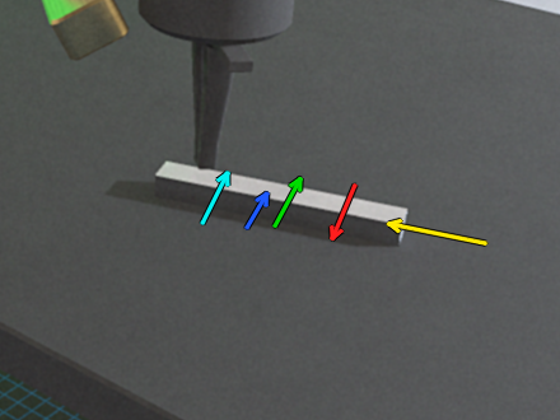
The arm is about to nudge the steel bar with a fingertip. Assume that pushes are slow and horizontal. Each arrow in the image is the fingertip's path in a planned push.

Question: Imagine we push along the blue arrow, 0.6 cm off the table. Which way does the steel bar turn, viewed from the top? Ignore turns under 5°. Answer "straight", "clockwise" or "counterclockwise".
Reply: clockwise
